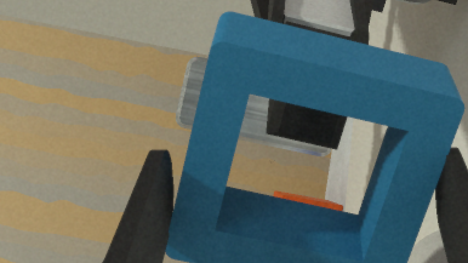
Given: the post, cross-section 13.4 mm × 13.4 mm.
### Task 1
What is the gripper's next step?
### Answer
It's lined up and straight, so guide it straight on.
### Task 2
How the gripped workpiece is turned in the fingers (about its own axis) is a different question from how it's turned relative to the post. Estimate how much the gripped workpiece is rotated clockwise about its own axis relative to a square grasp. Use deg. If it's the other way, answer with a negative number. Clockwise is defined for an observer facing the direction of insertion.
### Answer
15
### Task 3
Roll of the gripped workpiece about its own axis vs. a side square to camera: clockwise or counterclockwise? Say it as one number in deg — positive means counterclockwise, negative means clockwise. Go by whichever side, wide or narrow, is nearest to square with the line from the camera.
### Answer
-16
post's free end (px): x=311, y=114
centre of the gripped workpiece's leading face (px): x=308, y=140
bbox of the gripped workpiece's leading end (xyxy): [175, 8, 452, 254]
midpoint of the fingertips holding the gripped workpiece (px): x=304, y=172
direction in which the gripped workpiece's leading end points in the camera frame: [-0.03, -0.41, 0.91]
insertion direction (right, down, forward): [-0.03, -0.41, 0.91]
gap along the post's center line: 6 mm
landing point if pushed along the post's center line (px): x=308, y=123
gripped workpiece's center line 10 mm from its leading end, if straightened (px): x=309, y=169
